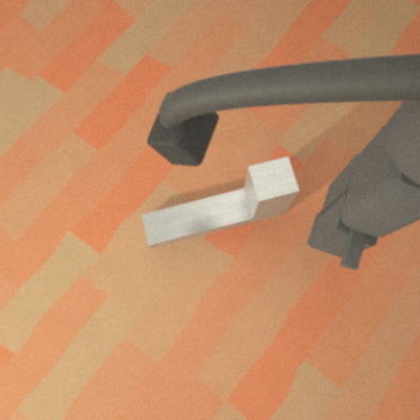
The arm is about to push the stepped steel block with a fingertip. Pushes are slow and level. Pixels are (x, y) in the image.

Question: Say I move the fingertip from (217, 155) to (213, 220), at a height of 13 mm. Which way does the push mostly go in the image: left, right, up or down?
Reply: down

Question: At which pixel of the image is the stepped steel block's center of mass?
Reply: (238, 203)

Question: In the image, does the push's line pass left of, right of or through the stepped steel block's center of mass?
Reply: Left of it

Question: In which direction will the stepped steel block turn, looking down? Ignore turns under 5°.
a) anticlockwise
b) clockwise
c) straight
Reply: a
